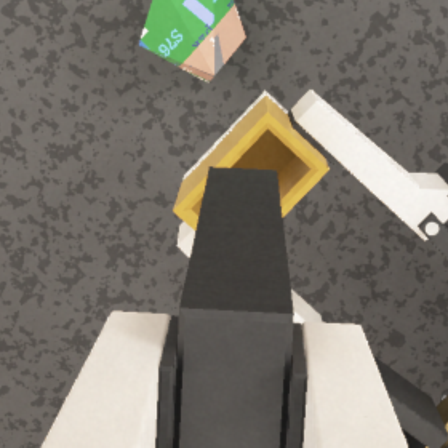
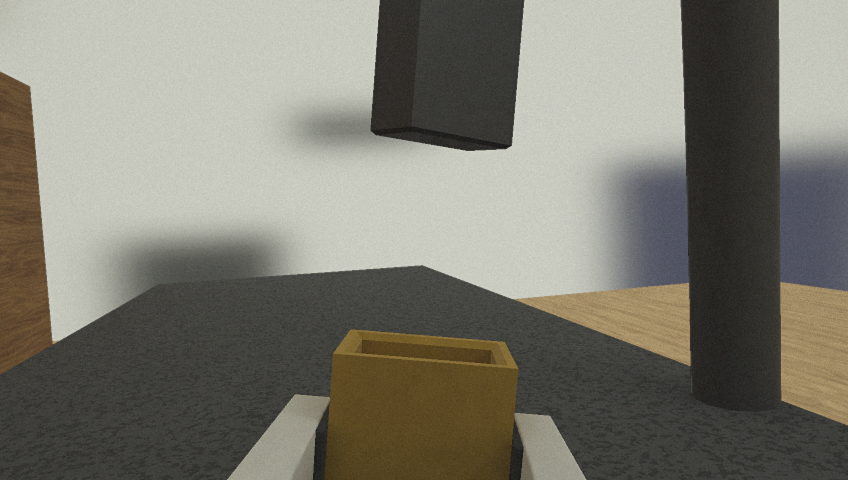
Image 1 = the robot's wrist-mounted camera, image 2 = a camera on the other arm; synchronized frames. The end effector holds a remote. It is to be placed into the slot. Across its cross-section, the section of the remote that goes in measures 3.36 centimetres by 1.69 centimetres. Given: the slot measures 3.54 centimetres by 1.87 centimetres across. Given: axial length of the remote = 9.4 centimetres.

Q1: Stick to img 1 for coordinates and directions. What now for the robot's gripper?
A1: Twist the remote 40° clockwise, as seen from its rear end. Move the remote 2.7 mm right and 2.7 mm down in the image. Then slide it straight in.

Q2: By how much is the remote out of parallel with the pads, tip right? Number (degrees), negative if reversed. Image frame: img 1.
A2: 0
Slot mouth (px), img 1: (250, 190)
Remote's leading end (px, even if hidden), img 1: (239, 232)
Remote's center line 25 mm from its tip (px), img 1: (238, 265)
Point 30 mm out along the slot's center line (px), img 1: (250, 217)
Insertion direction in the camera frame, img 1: [0.01, -0.11, 0.99]
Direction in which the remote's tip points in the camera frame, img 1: [0.01, -0.11, 0.99]
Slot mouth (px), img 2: (426, 347)
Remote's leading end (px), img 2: (442, 142)
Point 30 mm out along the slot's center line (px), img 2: (435, 230)
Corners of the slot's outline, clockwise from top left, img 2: (362, 333), (492, 344), (499, 362), (352, 350)
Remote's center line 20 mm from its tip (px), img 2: (449, 63)
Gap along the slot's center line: 52.6 mm
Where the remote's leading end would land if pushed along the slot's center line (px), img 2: (427, 343)
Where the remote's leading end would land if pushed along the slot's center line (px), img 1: (241, 181)
